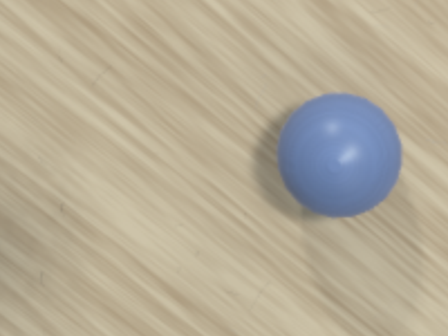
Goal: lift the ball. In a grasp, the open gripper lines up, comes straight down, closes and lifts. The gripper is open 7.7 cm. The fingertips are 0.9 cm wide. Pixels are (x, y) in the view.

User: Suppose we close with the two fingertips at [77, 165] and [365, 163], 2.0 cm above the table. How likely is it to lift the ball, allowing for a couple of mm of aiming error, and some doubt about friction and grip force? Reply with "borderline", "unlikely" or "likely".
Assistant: unlikely
